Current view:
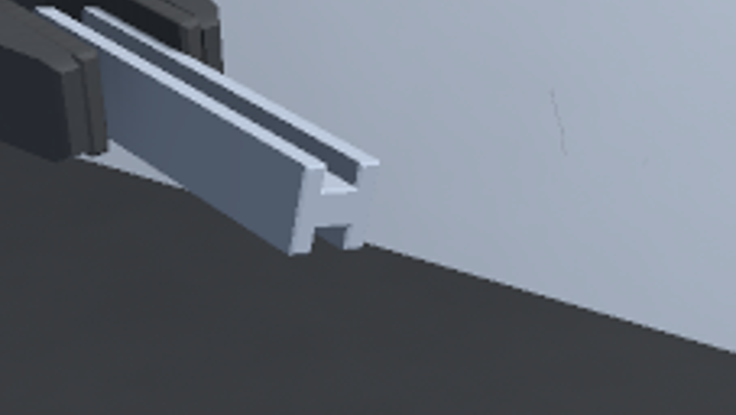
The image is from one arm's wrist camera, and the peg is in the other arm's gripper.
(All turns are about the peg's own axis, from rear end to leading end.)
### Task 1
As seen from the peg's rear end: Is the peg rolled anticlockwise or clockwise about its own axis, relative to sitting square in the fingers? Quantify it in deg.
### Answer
Anticlockwise, 15 deg
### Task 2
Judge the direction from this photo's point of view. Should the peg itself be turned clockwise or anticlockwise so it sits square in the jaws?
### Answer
Anticlockwise
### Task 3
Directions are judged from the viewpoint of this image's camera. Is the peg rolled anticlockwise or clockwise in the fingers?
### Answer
Clockwise
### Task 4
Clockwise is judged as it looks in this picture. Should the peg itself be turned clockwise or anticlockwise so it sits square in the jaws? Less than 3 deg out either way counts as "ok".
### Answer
Anticlockwise
